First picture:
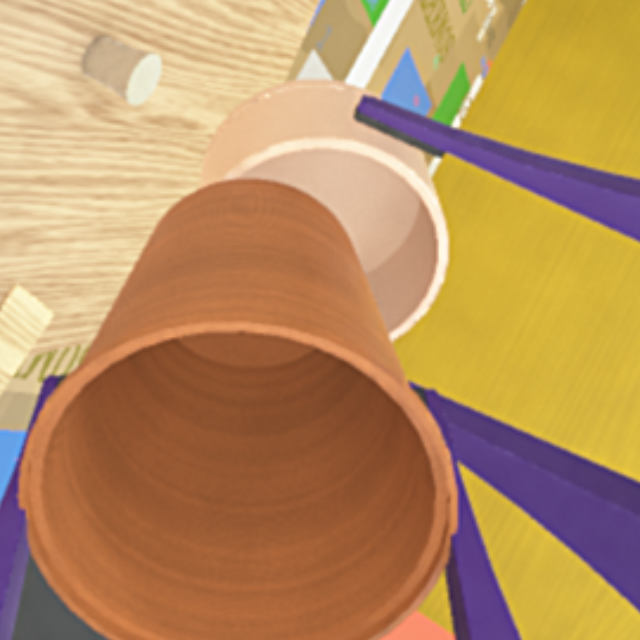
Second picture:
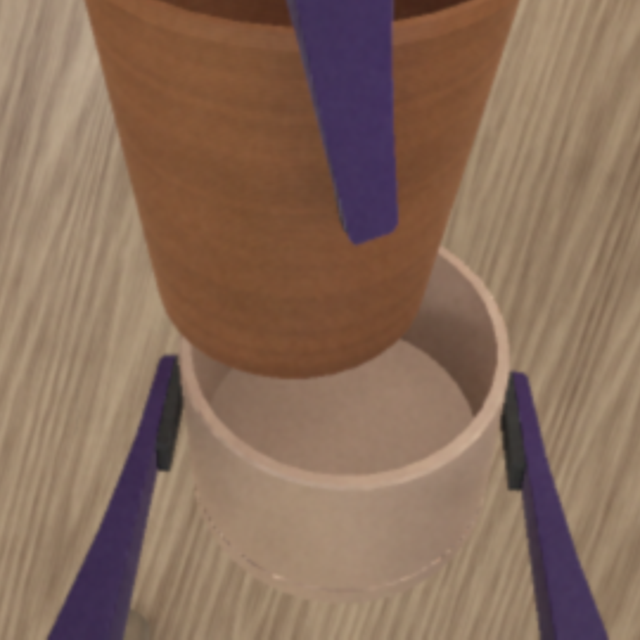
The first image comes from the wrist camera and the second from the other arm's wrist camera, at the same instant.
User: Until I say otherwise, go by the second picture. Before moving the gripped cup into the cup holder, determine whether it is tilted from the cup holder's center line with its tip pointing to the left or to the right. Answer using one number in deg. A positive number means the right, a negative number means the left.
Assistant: -2
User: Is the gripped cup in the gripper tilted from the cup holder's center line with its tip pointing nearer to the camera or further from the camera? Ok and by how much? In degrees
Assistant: nearer, 1°
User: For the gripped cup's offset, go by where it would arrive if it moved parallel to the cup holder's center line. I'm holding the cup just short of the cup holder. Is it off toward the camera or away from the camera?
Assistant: It's off away from the camera.
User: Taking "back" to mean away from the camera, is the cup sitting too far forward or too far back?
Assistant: too far back
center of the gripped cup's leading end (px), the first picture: [249, 277]
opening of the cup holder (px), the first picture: [319, 255]
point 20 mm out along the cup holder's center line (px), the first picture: [324, 315]
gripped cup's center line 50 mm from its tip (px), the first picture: [239, 450]
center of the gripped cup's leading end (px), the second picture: [291, 268]
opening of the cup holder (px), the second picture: [343, 336]
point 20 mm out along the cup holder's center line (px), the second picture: [347, 239]
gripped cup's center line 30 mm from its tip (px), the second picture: [297, 111]
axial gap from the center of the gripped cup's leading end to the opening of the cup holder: 2.1 mm
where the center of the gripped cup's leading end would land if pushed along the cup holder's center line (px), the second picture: [291, 277]
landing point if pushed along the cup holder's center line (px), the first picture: [250, 271]
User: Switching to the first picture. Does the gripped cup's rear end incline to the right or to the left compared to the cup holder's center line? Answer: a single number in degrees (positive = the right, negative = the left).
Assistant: -1
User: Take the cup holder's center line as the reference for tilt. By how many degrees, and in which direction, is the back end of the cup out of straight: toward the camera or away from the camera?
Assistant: 2°, toward the camera
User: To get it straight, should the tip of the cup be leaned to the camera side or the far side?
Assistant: Lean it 2° to the camera side.
